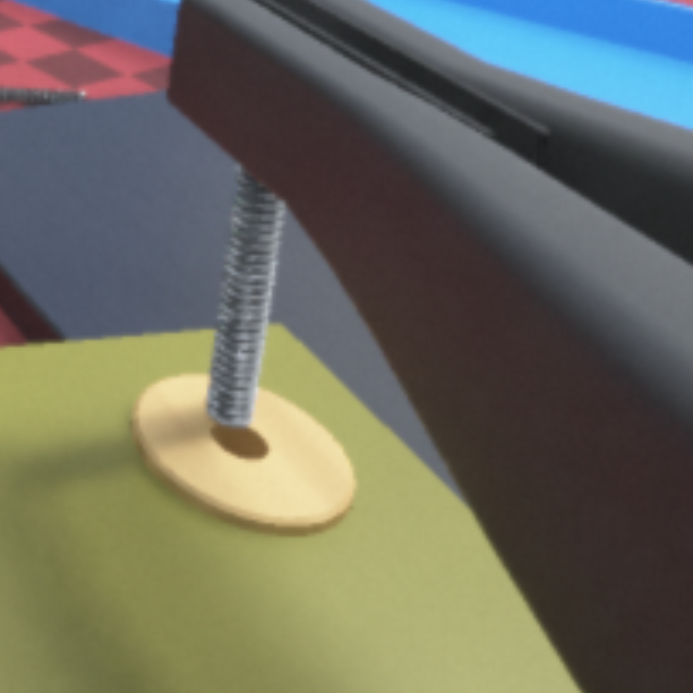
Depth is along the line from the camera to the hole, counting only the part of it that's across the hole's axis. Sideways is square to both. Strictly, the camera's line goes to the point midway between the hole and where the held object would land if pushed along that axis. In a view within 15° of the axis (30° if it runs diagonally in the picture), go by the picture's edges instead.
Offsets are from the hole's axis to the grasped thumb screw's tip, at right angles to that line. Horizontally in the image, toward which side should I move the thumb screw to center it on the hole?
The right.
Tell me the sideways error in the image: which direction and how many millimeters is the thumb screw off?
Left, 1 mm
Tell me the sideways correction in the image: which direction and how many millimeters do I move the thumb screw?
Right, 1 mm
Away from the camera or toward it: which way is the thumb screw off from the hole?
away
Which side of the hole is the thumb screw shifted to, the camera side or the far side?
The far side, 3 mm.
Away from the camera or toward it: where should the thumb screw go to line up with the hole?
Toward it
